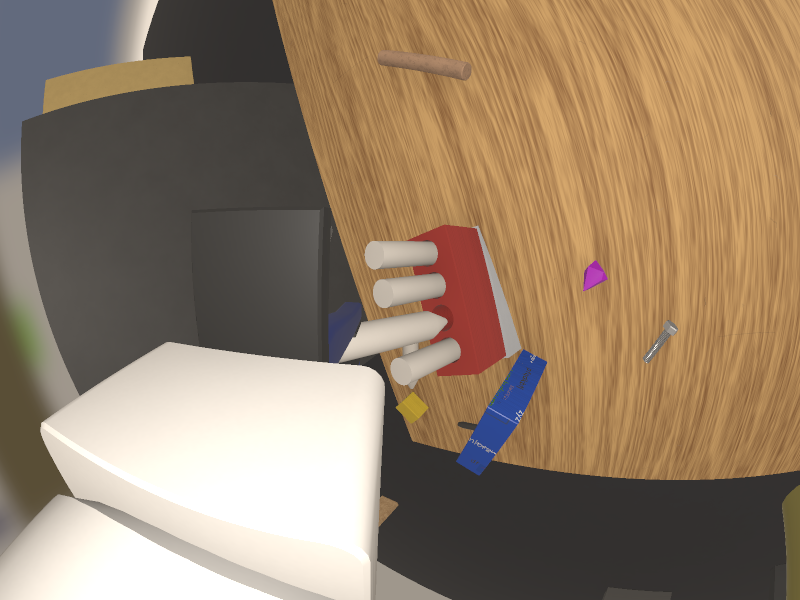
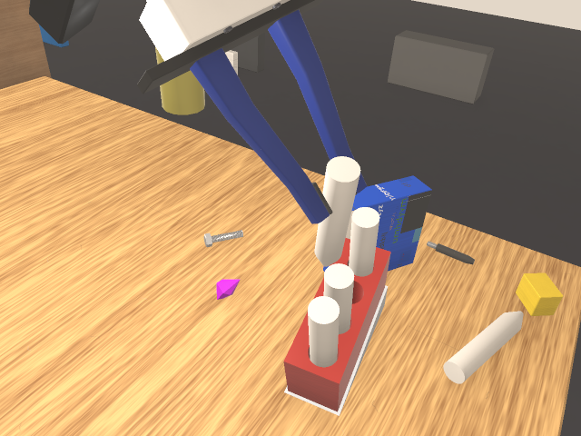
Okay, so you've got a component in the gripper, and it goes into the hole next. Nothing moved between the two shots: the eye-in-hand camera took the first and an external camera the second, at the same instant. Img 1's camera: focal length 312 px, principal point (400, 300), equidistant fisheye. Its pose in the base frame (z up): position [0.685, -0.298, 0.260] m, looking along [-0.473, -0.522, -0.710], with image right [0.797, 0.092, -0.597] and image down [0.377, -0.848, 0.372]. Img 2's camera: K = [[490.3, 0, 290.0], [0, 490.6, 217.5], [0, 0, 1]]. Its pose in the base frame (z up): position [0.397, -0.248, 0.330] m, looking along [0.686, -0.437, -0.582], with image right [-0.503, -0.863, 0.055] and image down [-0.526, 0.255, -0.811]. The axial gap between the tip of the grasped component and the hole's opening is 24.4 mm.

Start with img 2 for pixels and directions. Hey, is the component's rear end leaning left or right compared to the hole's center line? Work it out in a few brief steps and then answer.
Leading end at (325, 263)
50 mm back along its center line: (333, 225)
If it were straight, that would be at (326, 219)
The difference has a component of 7.2 px right
At about 1.53 px/mm, that's 7.2 / 1.53 = 4.7 mm
Its rear end leans asin(4.7 / 50) = 5° that way, so its leading end points left
Answer: right
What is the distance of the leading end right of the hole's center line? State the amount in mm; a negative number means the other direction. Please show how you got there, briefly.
Leading end at (325, 263), hole at (349, 291)
Gap along the axis ≈ 24.4 mm
Pushed straight in, it lands at (325, 282)
Its miss has a component of 24.2 px left
Scale that way ≈ 1.31 px/mm
Offset = 24.2 / 1.31 = 18.5 mm
Answer: -18.5
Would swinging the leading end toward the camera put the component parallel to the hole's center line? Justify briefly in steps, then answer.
Leading end at (325, 263)
50 mm back along its center line: (333, 225)
If it were straight, that would be at (326, 219)
The difference has a component of 4.7 px toward the camera
At about 1.16 px/mm, that's 4.7 / 1.16 = 4.1 mm
Its rear end leans asin(4.1 / 50) = 5° that way, so its leading end points away from the camera
Answer: yes
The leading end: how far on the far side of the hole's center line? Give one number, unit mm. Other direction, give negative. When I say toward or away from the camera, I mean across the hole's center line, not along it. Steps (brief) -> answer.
Img 2: leading end at (325, 263), hole at (349, 291)
Img 1: leading end at (444, 321), hole at (442, 318)
Let g be the gap along the axis, d the offset away from img 2's camera, and s the offset to the right in img 2
s ≈ -18.4 mm
In img 2 it looks 18.6 mm out along the axis: 0.54 g + 0.84 d + 0.04 s = 18.6
In img 1 it looks -1.1 mm out along the axis: 0.6 g - 0.19 d + 0.78 s = -1.1
Solving: g = 24.4 mm, d = 7.3 mm
Answer: 7.3
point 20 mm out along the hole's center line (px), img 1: (426, 322)
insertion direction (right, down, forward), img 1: [0.68, -0.13, 0.73]
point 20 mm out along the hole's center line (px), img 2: (350, 276)
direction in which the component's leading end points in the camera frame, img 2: [-0.04, 0.58, 0.81]
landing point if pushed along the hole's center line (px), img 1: (462, 315)
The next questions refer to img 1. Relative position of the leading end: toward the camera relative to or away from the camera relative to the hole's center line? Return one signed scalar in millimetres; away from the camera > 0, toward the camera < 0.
-19.6
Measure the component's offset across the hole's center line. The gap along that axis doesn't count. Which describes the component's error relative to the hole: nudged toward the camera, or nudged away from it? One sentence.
It's nudged toward the camera.
